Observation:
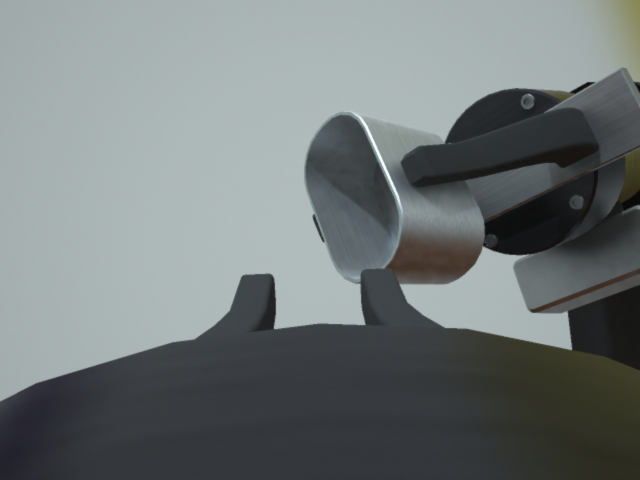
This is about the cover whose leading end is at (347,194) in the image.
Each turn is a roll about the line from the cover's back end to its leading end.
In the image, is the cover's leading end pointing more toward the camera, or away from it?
toward

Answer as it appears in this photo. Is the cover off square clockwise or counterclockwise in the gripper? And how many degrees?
counterclockwise, 11.0°
